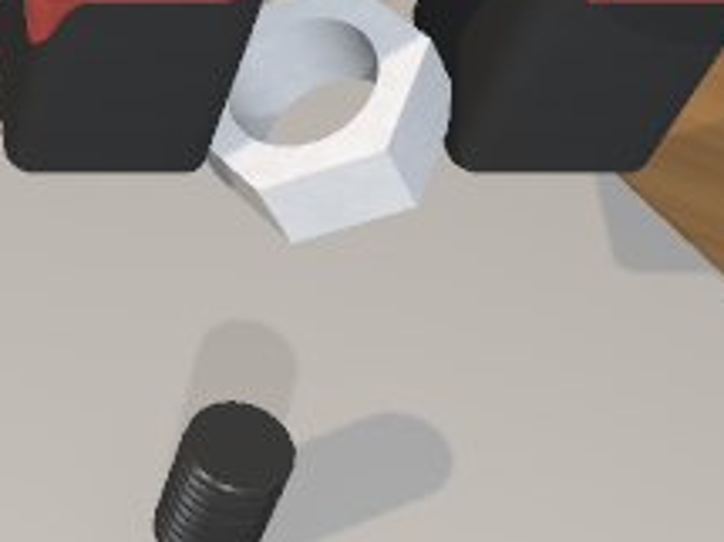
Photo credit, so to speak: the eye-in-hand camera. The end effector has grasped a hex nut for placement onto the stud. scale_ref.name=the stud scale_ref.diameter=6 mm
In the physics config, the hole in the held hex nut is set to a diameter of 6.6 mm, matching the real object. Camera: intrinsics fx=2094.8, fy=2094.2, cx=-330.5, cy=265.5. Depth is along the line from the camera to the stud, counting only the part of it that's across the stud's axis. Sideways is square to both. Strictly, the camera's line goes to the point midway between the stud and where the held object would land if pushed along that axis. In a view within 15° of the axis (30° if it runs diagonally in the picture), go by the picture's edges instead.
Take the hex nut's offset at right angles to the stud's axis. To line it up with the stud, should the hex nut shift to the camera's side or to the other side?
the camera's side
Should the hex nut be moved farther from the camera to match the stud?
No
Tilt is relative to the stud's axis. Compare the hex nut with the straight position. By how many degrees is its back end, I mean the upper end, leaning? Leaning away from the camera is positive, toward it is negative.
-18.3°
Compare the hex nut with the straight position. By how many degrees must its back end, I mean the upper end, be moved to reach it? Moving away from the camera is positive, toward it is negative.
+18.3°
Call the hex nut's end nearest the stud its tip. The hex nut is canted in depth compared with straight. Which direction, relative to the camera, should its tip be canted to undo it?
Toward the camera
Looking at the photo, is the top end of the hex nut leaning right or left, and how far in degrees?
Left, 26.5°
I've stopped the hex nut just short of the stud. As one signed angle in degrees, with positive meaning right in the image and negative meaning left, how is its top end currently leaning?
-26.5°
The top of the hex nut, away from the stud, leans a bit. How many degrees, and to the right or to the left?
26.5° to the left
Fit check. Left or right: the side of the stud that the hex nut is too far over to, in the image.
Left
